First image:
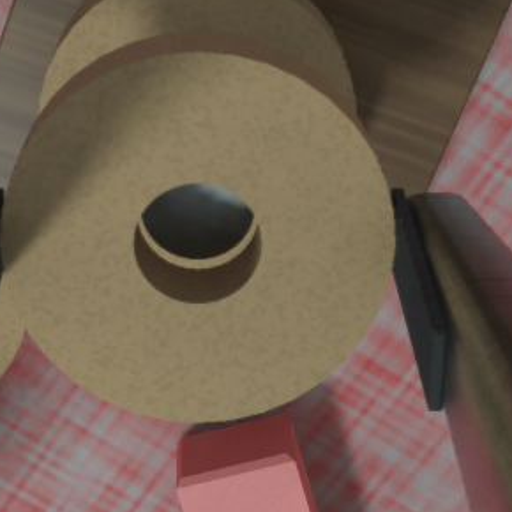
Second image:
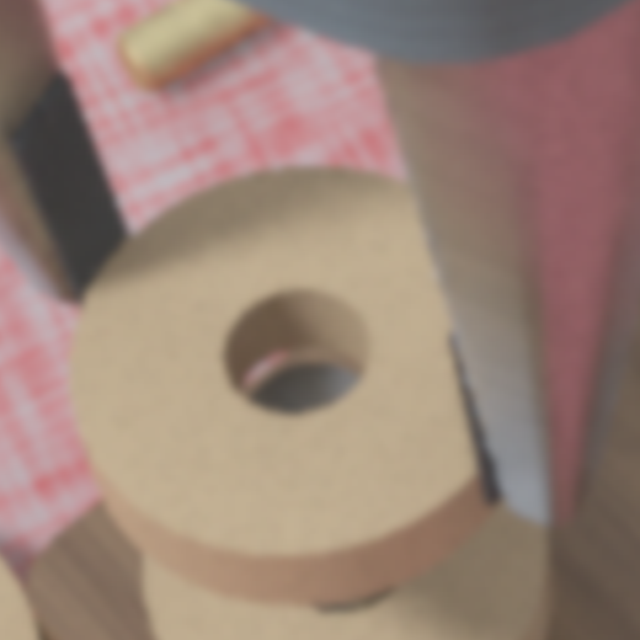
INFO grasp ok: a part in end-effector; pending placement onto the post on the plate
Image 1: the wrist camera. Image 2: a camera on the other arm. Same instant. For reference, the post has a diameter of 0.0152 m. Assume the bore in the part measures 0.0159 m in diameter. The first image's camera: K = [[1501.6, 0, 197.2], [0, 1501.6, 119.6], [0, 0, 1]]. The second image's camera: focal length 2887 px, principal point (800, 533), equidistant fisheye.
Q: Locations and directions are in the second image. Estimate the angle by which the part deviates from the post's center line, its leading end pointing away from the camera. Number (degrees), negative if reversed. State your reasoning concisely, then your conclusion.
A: If it were straight, the part would be seen about 30° from end-on
It's seen about 32° from end-on
Its rear end leans 32 - 30 = 2° away from the camera, so its leading end points toward the camera
So: -2
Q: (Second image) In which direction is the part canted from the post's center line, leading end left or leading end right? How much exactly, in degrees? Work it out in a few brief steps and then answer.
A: Leading end at (307, 408)
10 mm back along its center line: (298, 359)
If it were straight, that would be at (296, 362)
The difference has a component of 2.9 px right
At about 9.45 px/mm, that's 2.9 / 9.45 = 0.3 mm
Its rear end leans asin(0.3 / 10) = 2° that way, so its leading end points left
So: 2° left
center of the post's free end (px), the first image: (197, 207)
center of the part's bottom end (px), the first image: (197, 212)
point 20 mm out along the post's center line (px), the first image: (197, 270)
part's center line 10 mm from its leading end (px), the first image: (197, 239)
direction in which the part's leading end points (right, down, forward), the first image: [0.00, -0.28, 0.96]
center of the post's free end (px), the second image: (309, 421)
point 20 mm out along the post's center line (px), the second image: (285, 328)
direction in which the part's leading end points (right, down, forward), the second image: [-0.04, 0.49, 0.87]
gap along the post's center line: 2.5 mm
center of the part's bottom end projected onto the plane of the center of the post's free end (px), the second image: (310, 420)
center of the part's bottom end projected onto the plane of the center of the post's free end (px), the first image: (197, 205)
